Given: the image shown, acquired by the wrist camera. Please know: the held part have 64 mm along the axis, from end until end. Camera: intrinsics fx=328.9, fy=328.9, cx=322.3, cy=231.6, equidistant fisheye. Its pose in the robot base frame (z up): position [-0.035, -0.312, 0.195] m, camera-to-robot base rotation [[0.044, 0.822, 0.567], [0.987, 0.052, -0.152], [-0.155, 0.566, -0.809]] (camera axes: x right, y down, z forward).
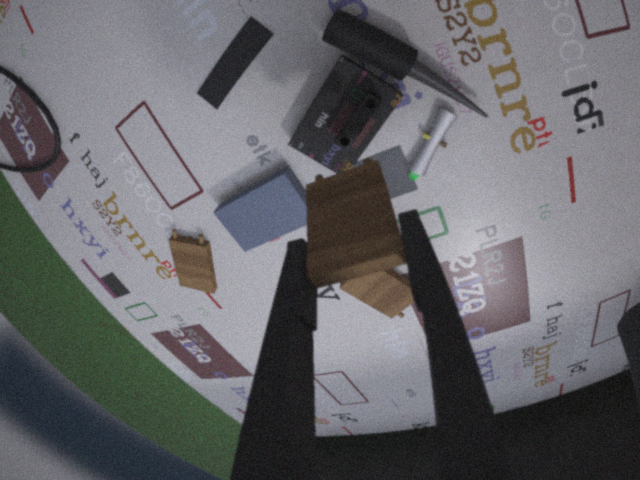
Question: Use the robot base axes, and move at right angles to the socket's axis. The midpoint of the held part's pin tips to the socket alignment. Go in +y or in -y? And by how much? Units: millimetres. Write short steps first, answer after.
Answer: Move right ≈ 1.7 mm, along [0.23, 0.97, 0.00]
Move away from the camera ≈ -19.1 mm, along [0.97, -0.23, 0.00]
y: 1.7 × 0.97 + -19.1 × -0.23 = 6.0 mm
Answer: 6.0 mm +y

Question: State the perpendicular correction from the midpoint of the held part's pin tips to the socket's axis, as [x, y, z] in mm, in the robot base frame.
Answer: [-18.2, 6.0, 0.0]

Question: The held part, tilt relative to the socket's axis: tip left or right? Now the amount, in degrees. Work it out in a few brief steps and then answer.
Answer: Tip at [343, 168]
50 mm back along its center line: [354, 242]
If it were straight, that would be at [329, 221]
The difference has a component of 29.4 px right
At about 2.58 px/mm, that's 29.4 / 2.58 = 11.4 mm
Its back end leans asin(11.4 / 50) = 13° that way, so its tip points left
Answer: 13 deg left

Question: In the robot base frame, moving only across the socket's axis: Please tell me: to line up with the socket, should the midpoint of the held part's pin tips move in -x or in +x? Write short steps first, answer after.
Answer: Move right ≈ 1.7 mm, along [0.23, 0.97, 0.00]
Move away from the camera ≈ -19.1 mm, along [0.97, -0.23, 0.00]
x: 1.7 × 0.23 + -19.1 × 0.97 = -18.1 mm
Answer: -x

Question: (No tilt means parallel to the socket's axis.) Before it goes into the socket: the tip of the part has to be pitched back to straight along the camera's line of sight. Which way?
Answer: Away from the lens

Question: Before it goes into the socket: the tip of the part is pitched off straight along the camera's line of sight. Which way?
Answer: Toward the lens

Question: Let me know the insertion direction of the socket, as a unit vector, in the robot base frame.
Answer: [0.00, 0.00, -1.00]

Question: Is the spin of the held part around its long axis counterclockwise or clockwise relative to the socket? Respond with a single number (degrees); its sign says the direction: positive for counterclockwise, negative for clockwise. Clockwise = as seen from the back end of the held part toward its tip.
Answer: -38

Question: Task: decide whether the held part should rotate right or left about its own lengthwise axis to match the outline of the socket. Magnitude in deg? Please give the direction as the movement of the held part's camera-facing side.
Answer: 38 deg left

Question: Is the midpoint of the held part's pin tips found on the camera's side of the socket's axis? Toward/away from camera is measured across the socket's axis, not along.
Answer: no

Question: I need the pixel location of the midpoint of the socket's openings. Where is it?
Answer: [357, 123]

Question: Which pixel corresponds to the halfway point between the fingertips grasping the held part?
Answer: [355, 237]

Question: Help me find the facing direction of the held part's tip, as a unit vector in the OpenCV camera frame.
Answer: [-0.04, -0.72, 0.69]

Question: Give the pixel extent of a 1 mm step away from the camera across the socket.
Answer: 1.7

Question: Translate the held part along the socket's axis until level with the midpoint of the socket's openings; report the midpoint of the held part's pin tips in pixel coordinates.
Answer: [346, 153]

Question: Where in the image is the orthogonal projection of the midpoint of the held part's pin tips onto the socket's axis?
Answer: [354, 134]
